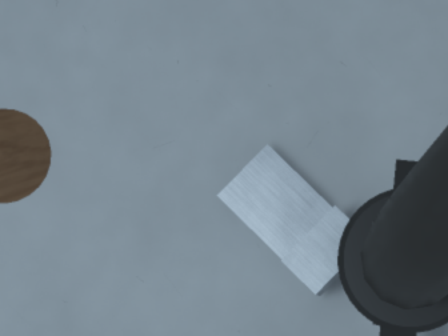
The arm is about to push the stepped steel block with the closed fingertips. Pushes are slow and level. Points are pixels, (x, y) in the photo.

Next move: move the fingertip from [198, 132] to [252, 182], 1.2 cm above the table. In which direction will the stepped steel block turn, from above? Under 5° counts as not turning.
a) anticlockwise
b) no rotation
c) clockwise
b
